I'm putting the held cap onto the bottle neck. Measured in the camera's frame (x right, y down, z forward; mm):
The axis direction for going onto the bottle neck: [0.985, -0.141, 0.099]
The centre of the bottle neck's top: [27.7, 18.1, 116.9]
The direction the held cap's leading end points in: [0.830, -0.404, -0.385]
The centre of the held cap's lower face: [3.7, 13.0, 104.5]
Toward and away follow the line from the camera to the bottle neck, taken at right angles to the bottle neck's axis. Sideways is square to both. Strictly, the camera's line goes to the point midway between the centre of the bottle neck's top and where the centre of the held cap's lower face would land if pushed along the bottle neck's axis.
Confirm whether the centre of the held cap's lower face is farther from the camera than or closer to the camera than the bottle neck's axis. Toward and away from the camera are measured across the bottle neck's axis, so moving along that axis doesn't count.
Closer

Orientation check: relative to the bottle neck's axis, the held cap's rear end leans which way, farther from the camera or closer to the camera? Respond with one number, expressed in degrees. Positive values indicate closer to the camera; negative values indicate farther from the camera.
-31

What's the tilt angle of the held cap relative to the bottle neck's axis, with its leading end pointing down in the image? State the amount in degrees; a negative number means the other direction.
-12

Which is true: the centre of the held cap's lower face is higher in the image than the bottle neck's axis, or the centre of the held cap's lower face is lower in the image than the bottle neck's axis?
Higher
